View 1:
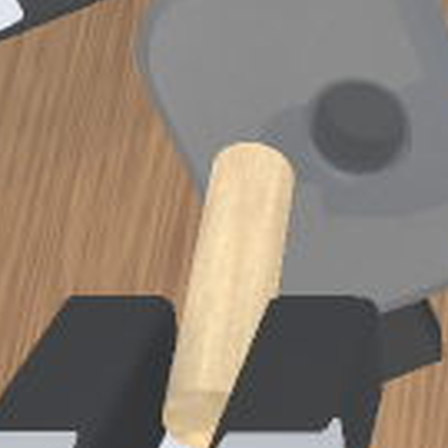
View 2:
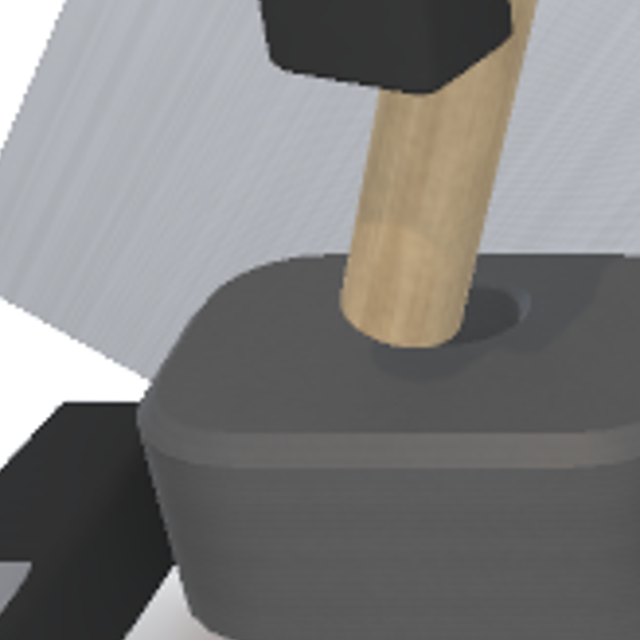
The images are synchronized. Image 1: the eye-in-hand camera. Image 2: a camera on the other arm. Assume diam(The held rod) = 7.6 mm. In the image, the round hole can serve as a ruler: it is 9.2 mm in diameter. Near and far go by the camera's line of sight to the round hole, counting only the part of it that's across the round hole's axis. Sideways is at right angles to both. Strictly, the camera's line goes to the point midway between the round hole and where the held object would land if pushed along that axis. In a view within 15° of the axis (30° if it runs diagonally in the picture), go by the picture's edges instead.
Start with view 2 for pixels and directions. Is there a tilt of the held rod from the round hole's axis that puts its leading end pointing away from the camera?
yes
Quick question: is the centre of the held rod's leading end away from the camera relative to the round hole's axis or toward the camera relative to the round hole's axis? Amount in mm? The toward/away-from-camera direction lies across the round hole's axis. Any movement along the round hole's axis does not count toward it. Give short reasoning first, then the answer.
View 2: leading end at [401, 309], round hole at [453, 307]
View 1: leading end at [253, 174], round hole at [356, 131]
Let g be the gap along the axis, d the offset away from view 2's camera, and s the offset to the right in view 2
s ≈ -3.3 mm
In view 2 it looks 0.3 mm out along the axis: 0.88 g + 0.47 d + 0.01 s = 0.3
In view 1 it looks 7.3 mm out along the axis: 0.32 g - 0.81 d + 0.49 s = 7.3
Solving: g = 5.2 mm, d = -9.0 mm
Answer: 9.0 mm toward
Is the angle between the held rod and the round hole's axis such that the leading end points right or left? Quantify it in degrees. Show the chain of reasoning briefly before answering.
Leading end at [401, 309]
10 mm back along its center line: [429, 179]
If it were straight, that would be at [376, 163]
The difference has a component of 49.0 px right
At about 16.94 px/mm, that's 49.0 / 16.94 = 2.9 mm
Its tail end leans asin(2.9 / 10) = 17° that way, so its leading end points left
Answer: 17° left
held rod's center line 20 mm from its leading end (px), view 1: [227, 323]
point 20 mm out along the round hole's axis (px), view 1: [329, 203]
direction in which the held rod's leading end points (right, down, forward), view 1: [-0.02, -0.74, 0.68]
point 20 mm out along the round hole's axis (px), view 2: [411, 29]
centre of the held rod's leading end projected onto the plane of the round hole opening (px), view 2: [413, 378]
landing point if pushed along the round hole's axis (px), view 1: [262, 157]
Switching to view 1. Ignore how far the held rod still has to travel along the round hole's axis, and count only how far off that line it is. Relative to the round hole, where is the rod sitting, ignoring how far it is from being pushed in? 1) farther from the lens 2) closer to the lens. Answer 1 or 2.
1
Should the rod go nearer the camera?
Yes
